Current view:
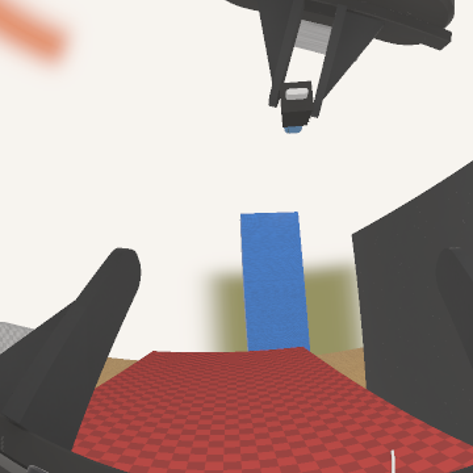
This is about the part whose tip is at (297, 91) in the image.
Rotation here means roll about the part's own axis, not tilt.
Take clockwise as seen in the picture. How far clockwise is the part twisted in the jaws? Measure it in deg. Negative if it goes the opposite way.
-19
